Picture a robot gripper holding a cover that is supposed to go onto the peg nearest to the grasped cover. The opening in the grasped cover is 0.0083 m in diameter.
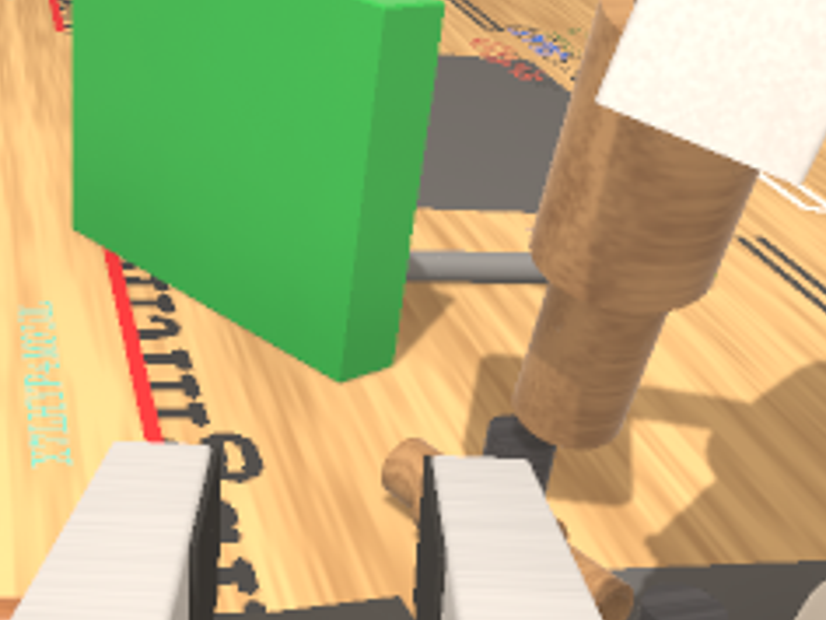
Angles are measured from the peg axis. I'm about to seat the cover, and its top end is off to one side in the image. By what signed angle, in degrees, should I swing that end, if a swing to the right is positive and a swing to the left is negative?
-5°
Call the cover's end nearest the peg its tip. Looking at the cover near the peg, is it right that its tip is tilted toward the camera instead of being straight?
No
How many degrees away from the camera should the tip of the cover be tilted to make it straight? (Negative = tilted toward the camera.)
-15°
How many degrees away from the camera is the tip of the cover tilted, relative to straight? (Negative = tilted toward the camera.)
15°
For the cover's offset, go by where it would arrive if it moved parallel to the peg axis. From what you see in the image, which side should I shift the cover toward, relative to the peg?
The left
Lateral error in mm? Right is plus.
4.1 mm
